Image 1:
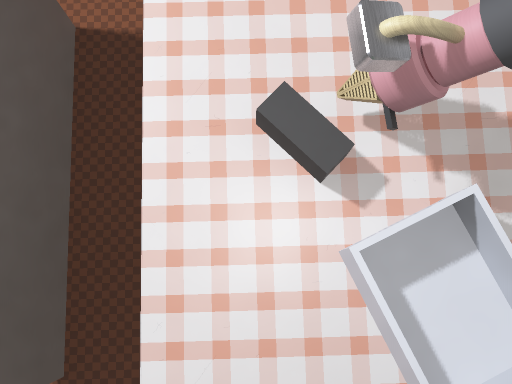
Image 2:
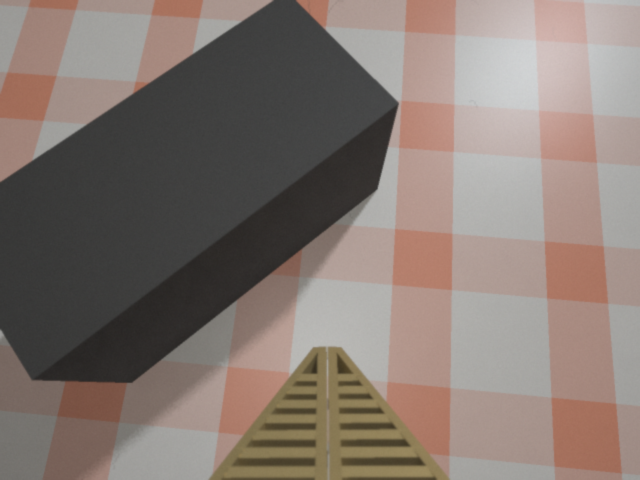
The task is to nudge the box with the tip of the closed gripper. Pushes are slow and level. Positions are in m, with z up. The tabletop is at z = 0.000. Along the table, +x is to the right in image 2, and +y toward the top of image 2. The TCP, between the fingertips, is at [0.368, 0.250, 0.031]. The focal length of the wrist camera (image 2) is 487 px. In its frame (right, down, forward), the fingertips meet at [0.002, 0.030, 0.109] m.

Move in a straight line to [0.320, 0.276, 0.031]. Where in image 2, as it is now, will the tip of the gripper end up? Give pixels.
[126, 261]

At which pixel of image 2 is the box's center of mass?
[202, 203]

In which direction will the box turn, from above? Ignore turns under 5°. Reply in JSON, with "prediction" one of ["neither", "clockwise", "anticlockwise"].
{"prediction": "clockwise"}

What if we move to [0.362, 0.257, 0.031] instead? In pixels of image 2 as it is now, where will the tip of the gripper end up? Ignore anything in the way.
[303, 343]
